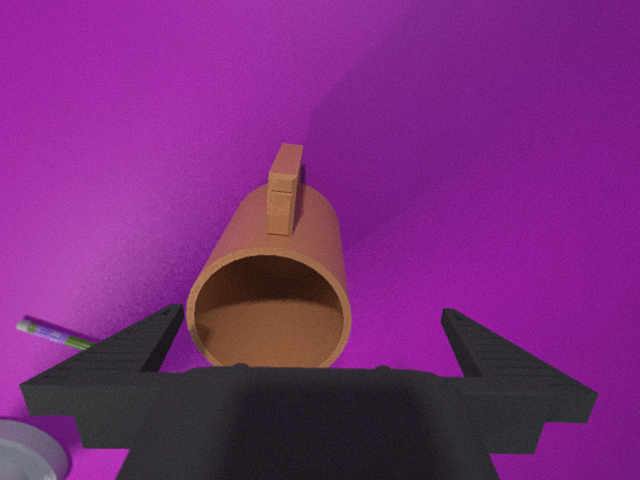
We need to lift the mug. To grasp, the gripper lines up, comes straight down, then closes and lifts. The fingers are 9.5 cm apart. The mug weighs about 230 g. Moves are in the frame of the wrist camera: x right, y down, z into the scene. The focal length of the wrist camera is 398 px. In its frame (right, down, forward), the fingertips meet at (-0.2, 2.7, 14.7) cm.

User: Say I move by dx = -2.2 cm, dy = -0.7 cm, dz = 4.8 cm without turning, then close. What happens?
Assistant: It's held firmly, and lifts cleanly.

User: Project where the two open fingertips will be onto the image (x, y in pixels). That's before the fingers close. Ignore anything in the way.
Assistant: (172, 278) and (367, 281)

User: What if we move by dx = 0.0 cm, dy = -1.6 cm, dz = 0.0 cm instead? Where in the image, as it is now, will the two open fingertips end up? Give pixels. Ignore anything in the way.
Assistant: (183, 266) and (441, 271)

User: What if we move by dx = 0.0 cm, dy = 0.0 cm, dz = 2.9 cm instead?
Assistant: (206, 299) and (421, 303)

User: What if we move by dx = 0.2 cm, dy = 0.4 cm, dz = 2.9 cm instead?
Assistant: (210, 307) and (425, 310)

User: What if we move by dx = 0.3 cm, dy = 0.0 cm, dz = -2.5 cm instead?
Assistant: (165, 325) and (475, 330)
